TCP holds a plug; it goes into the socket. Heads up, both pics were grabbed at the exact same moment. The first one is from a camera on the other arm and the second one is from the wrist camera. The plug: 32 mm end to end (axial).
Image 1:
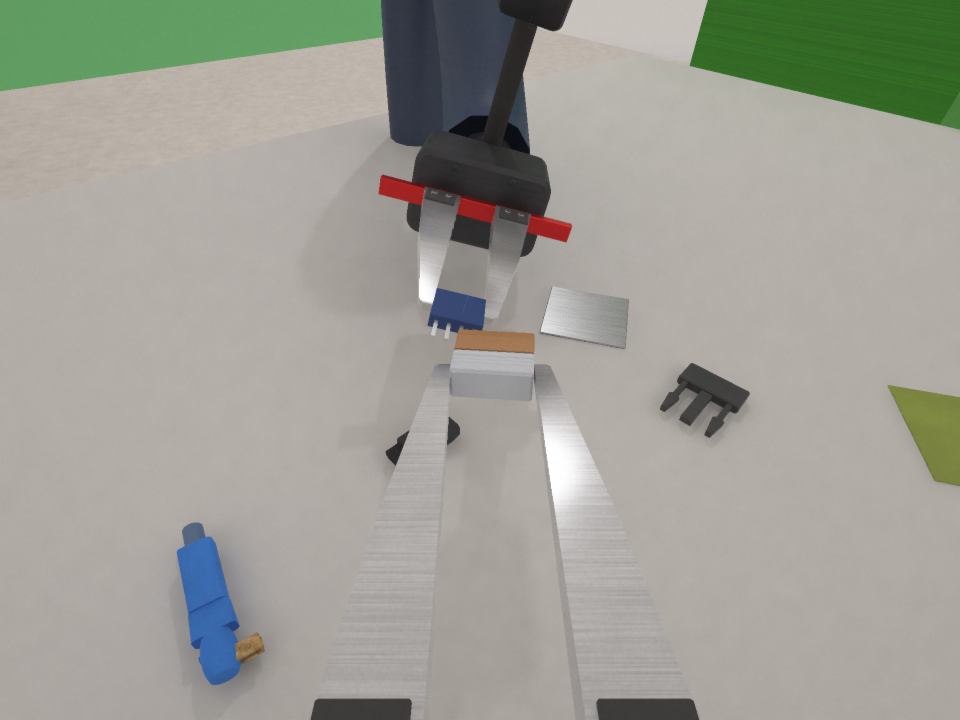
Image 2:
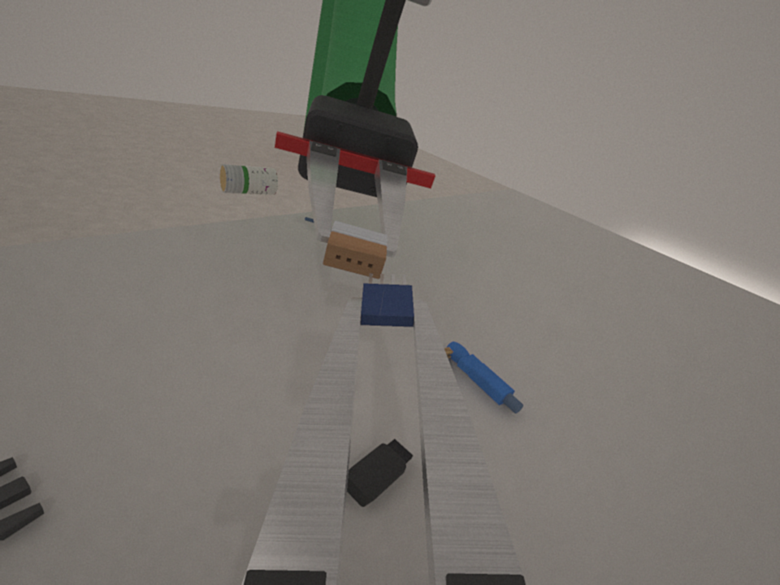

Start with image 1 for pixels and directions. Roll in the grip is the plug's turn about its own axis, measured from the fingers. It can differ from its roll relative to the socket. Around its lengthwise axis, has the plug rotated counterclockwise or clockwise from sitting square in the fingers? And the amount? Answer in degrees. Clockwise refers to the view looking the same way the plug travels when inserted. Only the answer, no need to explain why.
0.0°
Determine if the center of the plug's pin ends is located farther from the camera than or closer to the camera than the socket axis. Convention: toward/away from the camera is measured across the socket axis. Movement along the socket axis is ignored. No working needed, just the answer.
Farther
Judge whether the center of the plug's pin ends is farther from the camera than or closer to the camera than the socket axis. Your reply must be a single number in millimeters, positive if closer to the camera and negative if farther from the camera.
-4
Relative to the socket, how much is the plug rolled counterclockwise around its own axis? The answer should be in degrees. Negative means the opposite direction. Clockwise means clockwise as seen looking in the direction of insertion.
13.5
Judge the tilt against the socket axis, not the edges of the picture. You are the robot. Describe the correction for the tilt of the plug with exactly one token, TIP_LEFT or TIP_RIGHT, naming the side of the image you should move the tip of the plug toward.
TIP_LEFT
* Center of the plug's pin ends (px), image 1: [452, 341]
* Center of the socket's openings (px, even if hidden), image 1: [495, 344]
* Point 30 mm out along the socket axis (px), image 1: [500, 302]
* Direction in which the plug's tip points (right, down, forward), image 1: [-0.06, 0.59, -0.81]
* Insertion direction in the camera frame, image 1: [-0.09, 0.61, -0.79]
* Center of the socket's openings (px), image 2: [354, 261]
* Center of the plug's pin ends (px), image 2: [387, 275]
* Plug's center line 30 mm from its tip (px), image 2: [387, 317]
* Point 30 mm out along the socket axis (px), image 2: [346, 300]
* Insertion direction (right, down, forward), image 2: [0.03, -0.58, 0.82]
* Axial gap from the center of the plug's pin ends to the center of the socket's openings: 2 mm
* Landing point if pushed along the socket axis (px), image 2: [387, 273]
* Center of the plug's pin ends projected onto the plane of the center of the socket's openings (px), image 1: [451, 344]
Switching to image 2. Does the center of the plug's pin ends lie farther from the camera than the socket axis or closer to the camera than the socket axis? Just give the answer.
Farther
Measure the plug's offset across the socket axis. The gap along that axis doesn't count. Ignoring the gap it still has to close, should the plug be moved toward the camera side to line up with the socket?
Yes
